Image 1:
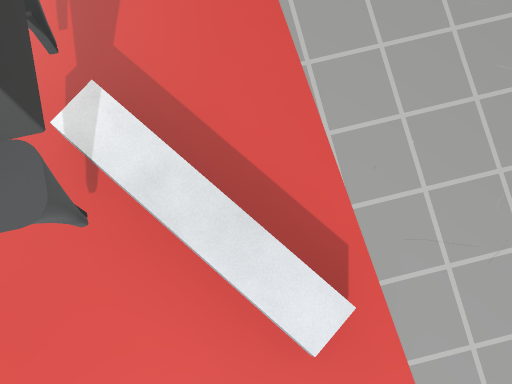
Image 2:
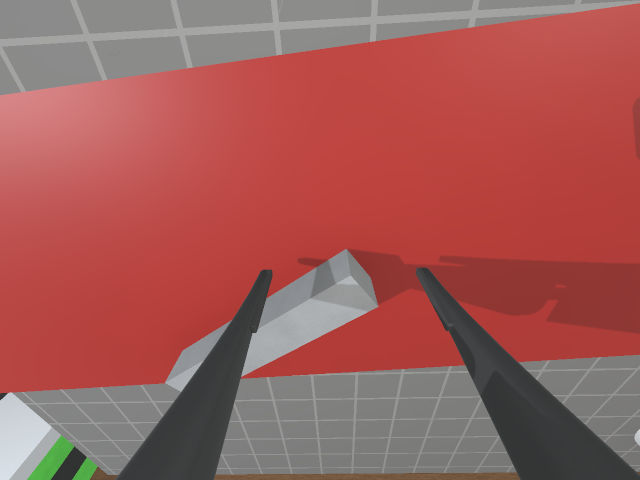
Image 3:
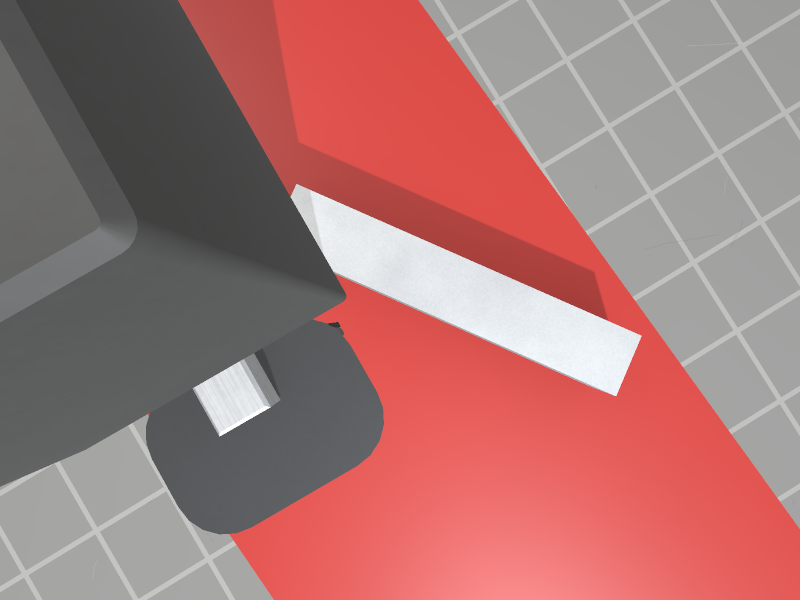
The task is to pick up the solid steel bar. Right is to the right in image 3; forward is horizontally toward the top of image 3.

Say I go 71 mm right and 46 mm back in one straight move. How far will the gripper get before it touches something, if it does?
About 27 mm
